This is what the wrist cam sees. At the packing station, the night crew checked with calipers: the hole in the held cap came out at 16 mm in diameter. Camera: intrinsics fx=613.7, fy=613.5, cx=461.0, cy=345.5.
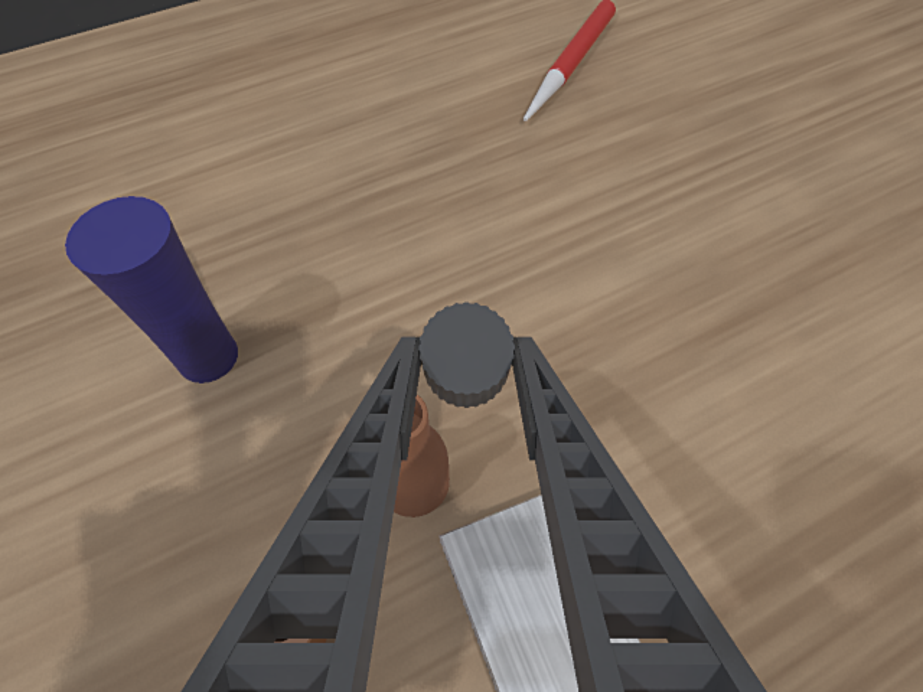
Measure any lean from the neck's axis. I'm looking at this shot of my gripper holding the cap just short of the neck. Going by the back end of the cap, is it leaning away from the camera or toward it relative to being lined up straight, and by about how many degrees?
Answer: Toward the camera, 14.6°
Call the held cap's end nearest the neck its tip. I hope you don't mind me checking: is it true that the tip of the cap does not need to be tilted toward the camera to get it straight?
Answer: No
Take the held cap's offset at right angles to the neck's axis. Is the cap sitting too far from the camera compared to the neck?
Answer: Yes
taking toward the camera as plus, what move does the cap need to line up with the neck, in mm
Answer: +7.5 mm
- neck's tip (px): (399,414)
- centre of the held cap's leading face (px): (466,365)
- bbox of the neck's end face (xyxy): [370, 388, 427, 441]
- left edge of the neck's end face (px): (370,417)
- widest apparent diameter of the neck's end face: 58 px
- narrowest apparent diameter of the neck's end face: 52 px
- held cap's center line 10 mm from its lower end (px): (466,355)
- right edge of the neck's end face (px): (427,411)
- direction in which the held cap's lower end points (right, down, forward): [0.00, 0.27, 0.96]
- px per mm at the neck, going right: 3.9
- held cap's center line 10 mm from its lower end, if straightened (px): (466,345)
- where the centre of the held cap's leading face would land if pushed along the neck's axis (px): (466,382)
